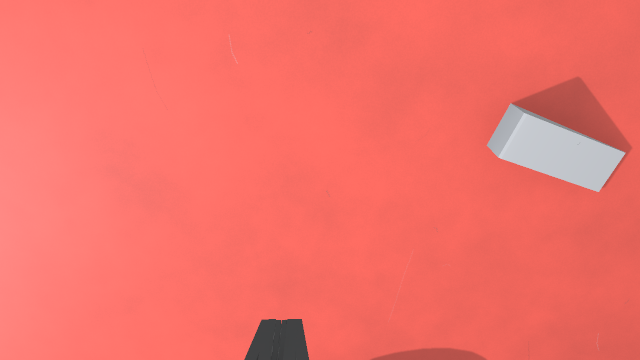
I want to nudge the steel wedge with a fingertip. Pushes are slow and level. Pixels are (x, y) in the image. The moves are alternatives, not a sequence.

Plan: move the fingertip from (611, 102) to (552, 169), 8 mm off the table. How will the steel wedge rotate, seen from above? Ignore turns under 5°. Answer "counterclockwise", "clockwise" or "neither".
clockwise

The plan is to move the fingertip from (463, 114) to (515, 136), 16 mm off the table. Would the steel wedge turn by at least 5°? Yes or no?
No

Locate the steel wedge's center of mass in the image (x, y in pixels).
(546, 146)

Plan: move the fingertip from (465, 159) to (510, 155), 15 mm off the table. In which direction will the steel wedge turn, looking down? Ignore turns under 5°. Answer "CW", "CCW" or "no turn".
no turn
